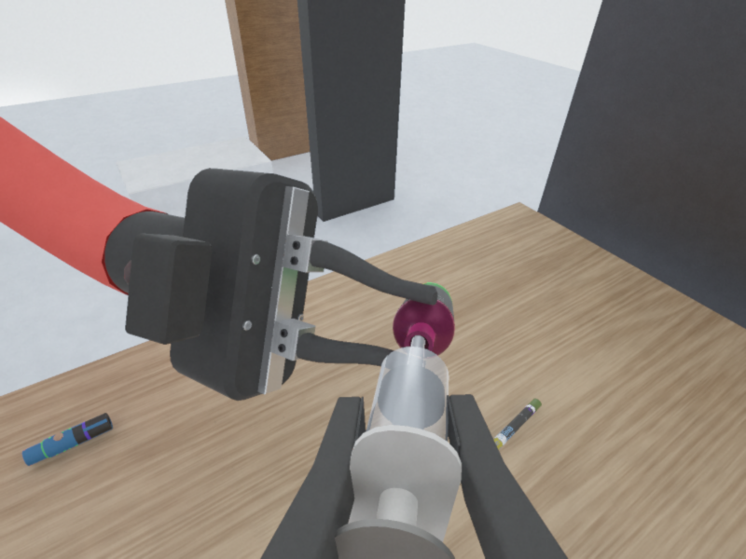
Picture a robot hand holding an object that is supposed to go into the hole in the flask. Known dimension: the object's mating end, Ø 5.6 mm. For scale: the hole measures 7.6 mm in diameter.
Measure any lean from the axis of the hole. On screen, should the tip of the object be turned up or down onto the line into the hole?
down
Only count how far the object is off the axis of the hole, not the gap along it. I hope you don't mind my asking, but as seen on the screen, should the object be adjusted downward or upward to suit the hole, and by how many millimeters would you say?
Downward, 3.2 mm
